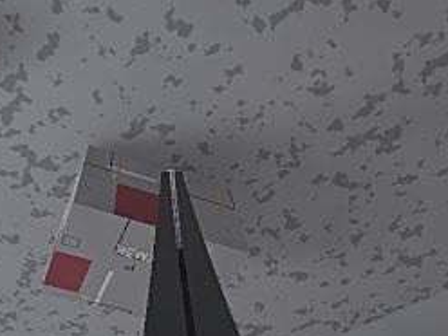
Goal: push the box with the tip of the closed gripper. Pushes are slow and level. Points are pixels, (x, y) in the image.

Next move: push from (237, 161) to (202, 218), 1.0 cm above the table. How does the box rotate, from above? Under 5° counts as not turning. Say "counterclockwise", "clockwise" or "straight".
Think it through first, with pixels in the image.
In the image, it goes mostly down.
The center of mass is at (141, 237). Projected to the push's height, it's at (141, 221).
The push's line passes right of the center of mass.
Pushing down, right of the center of mass, turns it clockwise.
Answer: clockwise
